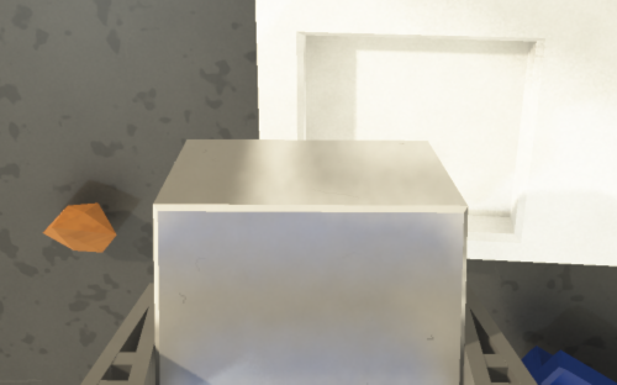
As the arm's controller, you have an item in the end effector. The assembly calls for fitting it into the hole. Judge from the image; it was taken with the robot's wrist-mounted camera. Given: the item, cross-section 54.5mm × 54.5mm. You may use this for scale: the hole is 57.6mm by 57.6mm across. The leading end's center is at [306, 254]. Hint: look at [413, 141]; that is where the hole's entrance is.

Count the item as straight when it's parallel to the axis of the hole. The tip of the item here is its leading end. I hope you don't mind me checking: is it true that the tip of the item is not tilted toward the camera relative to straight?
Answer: Yes
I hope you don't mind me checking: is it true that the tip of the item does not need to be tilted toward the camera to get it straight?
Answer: No
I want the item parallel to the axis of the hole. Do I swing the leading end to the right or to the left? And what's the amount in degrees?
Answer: 5 degrees right
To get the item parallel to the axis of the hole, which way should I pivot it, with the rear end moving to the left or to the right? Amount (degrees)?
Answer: 5 degrees left
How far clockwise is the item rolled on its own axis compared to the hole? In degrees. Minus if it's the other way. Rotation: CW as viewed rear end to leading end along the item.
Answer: 0
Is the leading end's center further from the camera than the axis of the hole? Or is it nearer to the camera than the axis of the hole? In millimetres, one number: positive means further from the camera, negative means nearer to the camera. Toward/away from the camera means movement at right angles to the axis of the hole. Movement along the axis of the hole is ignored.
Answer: 11
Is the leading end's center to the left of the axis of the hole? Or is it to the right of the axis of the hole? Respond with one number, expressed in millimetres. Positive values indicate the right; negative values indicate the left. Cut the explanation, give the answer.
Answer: -26
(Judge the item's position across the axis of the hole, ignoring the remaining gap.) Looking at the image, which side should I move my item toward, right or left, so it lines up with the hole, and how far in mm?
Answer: Right, 26 mm
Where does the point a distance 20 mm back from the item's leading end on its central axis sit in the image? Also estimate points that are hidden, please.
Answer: [307, 293]
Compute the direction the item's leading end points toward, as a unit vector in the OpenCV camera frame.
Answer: [0.00, -0.10, 0.99]
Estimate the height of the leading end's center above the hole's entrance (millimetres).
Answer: 32
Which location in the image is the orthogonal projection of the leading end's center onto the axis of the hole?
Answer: [421, 217]
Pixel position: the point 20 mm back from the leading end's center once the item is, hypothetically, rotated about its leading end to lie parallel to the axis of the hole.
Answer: [299, 317]
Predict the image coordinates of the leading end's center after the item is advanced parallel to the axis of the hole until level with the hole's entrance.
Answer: [315, 175]
